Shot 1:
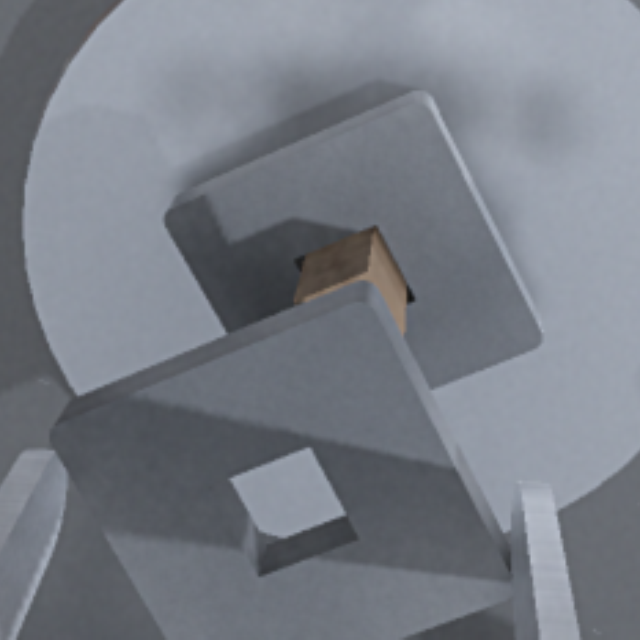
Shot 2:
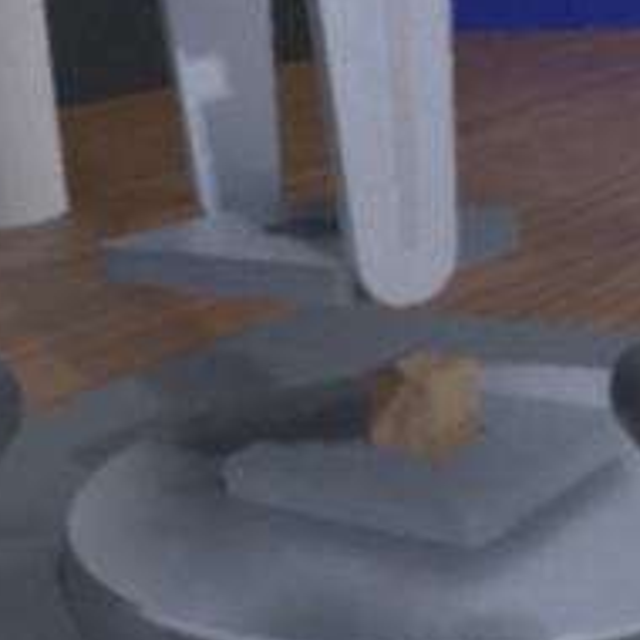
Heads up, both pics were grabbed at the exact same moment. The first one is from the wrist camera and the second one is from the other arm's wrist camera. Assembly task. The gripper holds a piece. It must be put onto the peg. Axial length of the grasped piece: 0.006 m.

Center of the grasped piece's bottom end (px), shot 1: (291, 482)
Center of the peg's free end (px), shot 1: (348, 320)
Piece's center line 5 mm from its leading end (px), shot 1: (284, 508)
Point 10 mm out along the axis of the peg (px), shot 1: (342, 362)
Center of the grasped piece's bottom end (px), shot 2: (314, 265)
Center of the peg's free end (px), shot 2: (420, 366)
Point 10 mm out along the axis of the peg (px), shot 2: (415, 303)
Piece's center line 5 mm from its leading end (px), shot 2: (312, 232)
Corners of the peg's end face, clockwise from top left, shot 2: (365, 372), (410, 351), (475, 359), (431, 381)
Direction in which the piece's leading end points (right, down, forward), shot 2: [0.06, 0.98, 0.18]
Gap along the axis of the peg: 17 mm
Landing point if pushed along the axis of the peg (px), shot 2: (324, 374)
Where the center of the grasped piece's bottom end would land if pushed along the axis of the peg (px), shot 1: (307, 399)

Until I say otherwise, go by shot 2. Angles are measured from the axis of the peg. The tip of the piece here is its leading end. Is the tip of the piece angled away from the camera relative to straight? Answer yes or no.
no

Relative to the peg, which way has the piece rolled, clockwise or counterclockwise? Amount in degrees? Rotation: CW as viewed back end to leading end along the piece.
0°

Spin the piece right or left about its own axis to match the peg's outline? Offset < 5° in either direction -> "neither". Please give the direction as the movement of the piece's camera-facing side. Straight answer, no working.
neither

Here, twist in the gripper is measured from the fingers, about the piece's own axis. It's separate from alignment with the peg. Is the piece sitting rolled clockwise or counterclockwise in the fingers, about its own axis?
Counterclockwise

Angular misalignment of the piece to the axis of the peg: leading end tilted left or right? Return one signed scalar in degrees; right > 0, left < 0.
-2

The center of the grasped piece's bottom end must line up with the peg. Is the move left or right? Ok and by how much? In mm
15 mm right

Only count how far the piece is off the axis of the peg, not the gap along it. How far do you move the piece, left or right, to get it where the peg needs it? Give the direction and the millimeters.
15 mm right
